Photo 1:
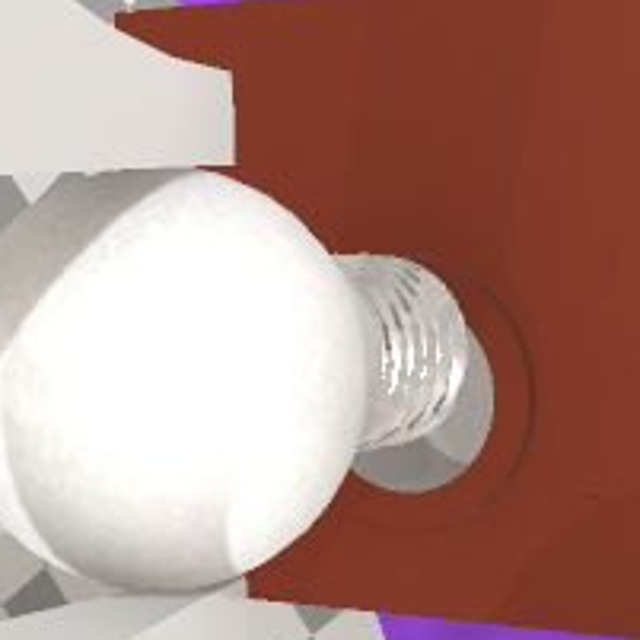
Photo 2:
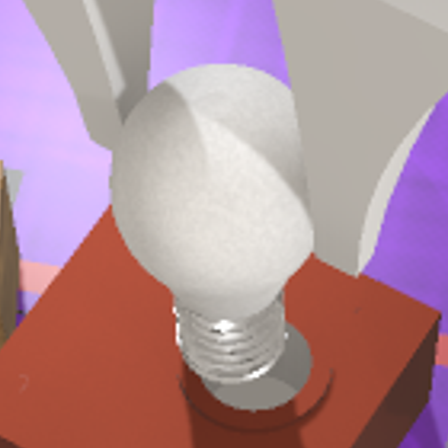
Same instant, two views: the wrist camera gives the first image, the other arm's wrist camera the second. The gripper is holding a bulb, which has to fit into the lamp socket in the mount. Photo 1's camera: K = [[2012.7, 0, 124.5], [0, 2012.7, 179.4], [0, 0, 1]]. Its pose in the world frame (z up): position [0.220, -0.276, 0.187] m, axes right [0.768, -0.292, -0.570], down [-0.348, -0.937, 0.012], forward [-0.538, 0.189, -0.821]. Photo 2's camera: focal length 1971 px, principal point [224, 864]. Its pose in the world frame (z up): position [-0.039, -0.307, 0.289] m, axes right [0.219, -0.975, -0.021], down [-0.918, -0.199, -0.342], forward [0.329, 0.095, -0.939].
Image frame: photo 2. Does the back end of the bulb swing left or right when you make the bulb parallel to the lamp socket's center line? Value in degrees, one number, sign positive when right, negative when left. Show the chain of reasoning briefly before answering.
Leading end at [231, 341]
50 mm back along its center line: [216, 114]
If it were straight, that would be at [225, 116]
The difference has a component of 8.4 px left
At about 7.58 px/mm, that's 8.4 / 7.58 = 1.1 mm
Its back end leans asin(1.1 / 50) = 1° that way, so its leading end points right
=> +1

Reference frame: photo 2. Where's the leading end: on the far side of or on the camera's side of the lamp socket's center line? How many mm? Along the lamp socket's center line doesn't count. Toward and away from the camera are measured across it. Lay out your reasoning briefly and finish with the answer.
Photo 2: leading end at [231, 341], lamp socket at [254, 361]
Photo 1: leading end at [386, 348], lamp socket at [401, 392]
Let g be the gap along the axis, d the offset away from photo 2's camera, and s the offset to the right in photo 2
s ≈ -3.5 mm
In photo 2 it looks 3.1 mm out along the axis: 0.56 g + 0.83 d + 0.01 s = 3.1
In photo 1 it looks 0.4 mm out along the axis: 0.47 g - 0.83 d - 0.3 s = 0.4
Solving: g = 2.4 mm, d = 2.1 mm
=> Far side, 2.1 mm

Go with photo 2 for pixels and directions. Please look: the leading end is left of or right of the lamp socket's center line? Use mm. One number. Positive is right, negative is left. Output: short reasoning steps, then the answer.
Leading end at [231, 341], lamp socket at [254, 361]
Gap along the axis ≈ 2.4 mm
Pushed straight in, it lands at [232, 350]
Its miss has a component of 22.5 px left
Scale that way ≈ 6.39 px/mm
Offset = 22.5 / 6.39 = 3.5 mm
=> -3.5
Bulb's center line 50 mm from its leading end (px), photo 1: [41, 389]
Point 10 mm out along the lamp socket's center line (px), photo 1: [347, 403]
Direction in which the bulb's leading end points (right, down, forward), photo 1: [0.57, 0.01, 0.82]
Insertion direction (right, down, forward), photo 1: [0.57, -0.01, 0.82]
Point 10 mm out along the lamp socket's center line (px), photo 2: [254, 323]
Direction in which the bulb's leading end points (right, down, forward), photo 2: [0.04, 0.35, 0.94]
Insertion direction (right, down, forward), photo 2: [0.02, 0.34, 0.94]
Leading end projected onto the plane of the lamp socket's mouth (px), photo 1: [399, 345]
